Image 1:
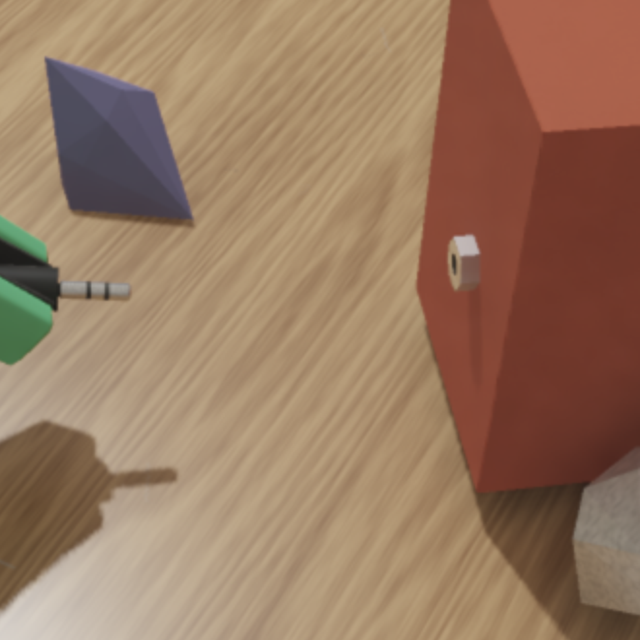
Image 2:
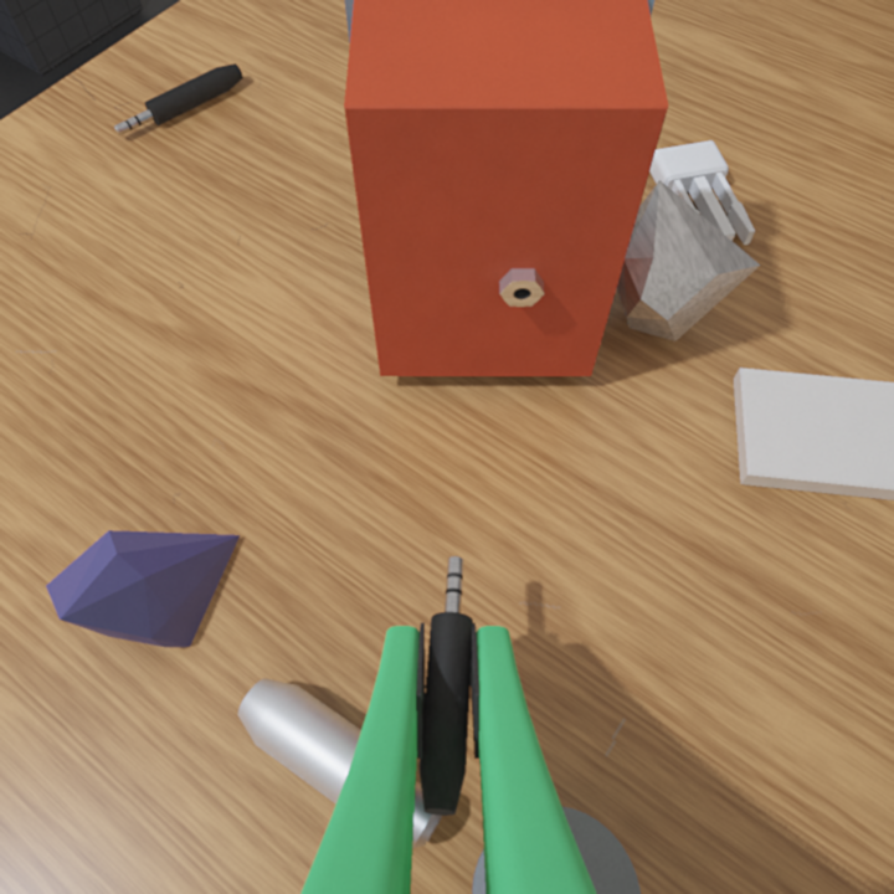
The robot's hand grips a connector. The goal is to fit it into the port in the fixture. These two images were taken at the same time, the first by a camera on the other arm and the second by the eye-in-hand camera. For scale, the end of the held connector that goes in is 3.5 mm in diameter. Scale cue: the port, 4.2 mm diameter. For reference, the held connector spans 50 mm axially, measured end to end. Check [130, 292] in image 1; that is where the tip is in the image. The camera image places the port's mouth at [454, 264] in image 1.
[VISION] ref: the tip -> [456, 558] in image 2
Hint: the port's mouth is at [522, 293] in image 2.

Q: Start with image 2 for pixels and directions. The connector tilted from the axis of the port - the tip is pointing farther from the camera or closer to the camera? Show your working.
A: If it were straight, the connector would be seen about 69° from end-on
It's seen about 63° from end-on
Its back end leans 69 - 63 = 6° closer to the camera, so its tip points farther from the camera
Final answer: Farther
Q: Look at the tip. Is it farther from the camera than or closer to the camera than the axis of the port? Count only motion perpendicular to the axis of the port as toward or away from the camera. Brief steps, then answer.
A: Image 2: tip at [456, 558], port at [522, 293]
Image 1: tip at [130, 292], port at [454, 264]
Let g be the gap along the axis, d the offset away from image 2's camera, and s the offset to the right in image 2
s ≈ -16.5 mm
In image 2 it looks 54.0 mm out along the axis: 0.77 g + 0.64 d + 0.04 s = 54.0
In image 1 it looks 0.1 mm across the axis (down is positive): 0.77 d + 0.64 s = 0.1
Solving: g = 59.5 mm, d = 13.8 mm
Final answer: Farther
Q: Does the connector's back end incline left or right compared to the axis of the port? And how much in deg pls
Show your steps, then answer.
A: Tip at [456, 558]
30 mm back along its center line: [447, 699]
If it were straight, that would be at [456, 704]
The difference has a component of 8.8 px left
At about 5.19 px/mm, that's 8.8 / 5.19 = 1.7 mm
Its back end leans asin(1.7 / 30) = 3° that way, so its tip points right
Final answer: 3 deg left
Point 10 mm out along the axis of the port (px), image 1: [401, 268]
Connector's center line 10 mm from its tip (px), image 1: [79, 290]
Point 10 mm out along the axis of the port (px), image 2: [524, 328]
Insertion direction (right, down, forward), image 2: [0.00, -0.88, 0.48]
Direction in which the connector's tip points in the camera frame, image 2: [0.06, -0.82, 0.57]
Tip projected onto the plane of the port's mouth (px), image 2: [454, 332]
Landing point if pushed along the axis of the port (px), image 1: [429, 267]
